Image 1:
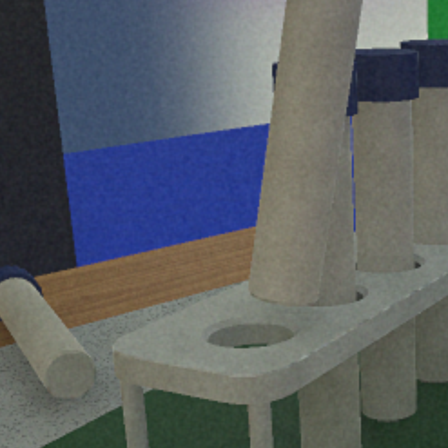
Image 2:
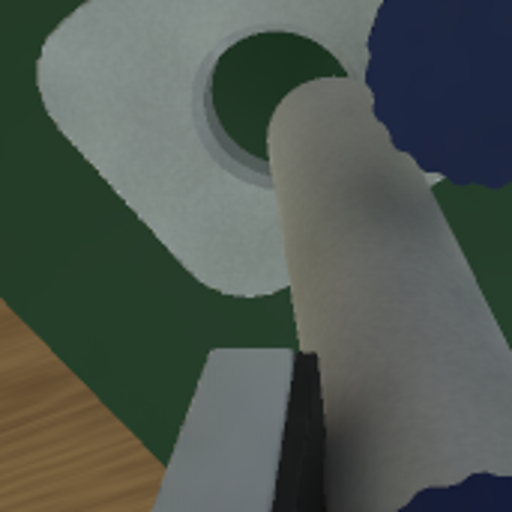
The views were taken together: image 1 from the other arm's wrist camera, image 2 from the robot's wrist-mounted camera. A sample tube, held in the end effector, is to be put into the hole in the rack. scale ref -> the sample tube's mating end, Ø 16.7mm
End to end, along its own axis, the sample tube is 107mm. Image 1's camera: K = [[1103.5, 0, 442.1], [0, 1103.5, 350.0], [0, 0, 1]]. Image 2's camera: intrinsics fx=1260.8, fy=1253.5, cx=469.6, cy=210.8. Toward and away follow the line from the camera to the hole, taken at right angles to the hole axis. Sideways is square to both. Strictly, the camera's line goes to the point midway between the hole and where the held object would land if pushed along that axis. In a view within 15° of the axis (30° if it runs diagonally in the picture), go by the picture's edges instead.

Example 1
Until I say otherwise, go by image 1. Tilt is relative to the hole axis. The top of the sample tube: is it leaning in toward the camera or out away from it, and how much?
Out away from the camera, 3 degrees
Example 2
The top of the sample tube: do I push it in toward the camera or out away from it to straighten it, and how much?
In toward the camera, 3 degrees
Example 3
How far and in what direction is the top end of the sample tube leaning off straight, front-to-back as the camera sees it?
3° away from the camera
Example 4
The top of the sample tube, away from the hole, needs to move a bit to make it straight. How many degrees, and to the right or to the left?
11° to the left
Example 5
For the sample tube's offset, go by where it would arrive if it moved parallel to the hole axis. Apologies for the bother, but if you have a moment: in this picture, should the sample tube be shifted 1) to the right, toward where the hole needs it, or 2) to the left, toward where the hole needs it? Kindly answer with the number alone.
2
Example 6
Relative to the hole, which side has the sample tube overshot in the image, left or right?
Right
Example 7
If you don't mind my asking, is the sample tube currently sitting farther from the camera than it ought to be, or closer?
farther
